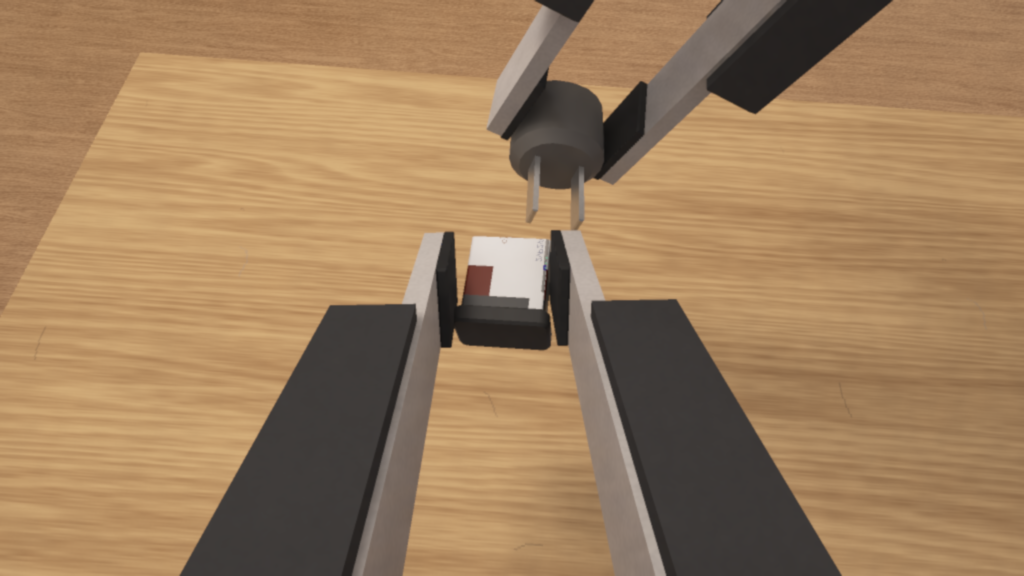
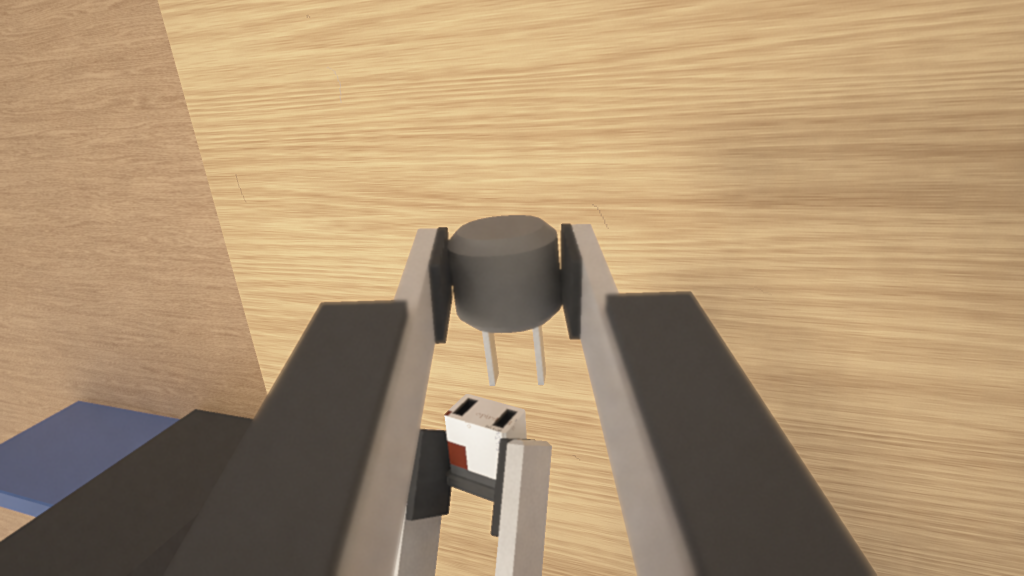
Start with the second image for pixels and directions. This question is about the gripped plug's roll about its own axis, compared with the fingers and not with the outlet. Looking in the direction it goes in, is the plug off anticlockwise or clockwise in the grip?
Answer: clockwise
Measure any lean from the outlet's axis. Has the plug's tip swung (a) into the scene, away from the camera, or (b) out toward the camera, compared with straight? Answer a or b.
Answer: b
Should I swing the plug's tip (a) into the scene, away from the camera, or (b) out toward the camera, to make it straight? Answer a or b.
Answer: a
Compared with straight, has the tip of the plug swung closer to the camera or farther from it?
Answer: closer
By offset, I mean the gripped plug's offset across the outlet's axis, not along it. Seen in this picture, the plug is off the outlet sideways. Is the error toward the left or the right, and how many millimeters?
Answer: Toward the right, 10 mm
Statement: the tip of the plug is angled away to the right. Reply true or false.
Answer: true
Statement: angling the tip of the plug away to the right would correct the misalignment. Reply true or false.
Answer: false
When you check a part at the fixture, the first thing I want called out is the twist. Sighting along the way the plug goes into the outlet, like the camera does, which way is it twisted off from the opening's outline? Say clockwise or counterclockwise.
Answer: counterclockwise
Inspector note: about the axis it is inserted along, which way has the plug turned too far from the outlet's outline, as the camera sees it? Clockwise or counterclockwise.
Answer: counterclockwise
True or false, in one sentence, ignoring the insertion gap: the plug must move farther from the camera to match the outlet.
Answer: True, it must move farther from the camera.
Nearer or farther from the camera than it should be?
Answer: nearer
